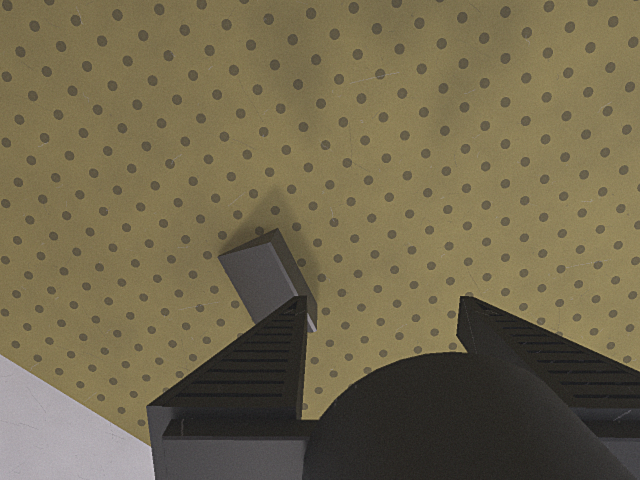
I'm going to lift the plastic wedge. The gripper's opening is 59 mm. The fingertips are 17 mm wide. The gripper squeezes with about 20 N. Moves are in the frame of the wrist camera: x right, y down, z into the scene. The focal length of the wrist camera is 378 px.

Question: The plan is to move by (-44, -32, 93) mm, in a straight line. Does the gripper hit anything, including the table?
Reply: Yes

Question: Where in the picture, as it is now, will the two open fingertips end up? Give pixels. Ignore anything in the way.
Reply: (242, 235) and (335, 236)

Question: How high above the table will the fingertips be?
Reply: -4 mm

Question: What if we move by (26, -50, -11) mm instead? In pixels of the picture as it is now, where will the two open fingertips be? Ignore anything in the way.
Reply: (379, 185) and (542, 185)

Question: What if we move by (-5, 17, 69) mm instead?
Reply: (302, 320) and (405, 320)

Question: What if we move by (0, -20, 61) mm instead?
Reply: (311, 258) and (417, 258)

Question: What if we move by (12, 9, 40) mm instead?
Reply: (334, 317) and (452, 317)
